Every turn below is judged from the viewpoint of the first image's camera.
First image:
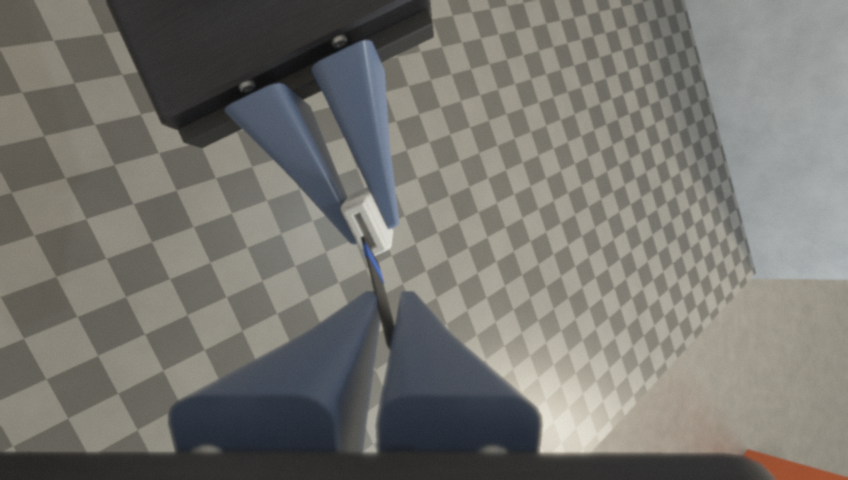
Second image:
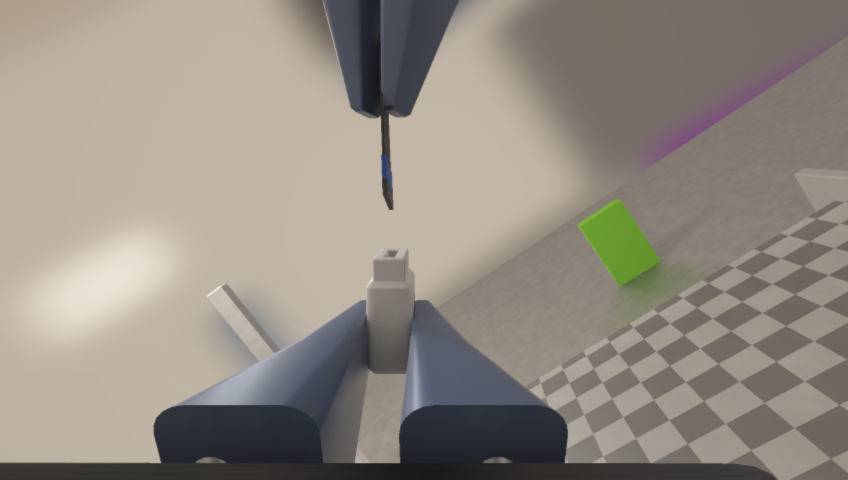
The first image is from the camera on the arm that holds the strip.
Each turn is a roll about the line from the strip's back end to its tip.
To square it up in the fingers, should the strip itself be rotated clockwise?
Yes
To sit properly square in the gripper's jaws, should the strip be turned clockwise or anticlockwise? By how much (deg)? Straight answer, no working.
19° clockwise
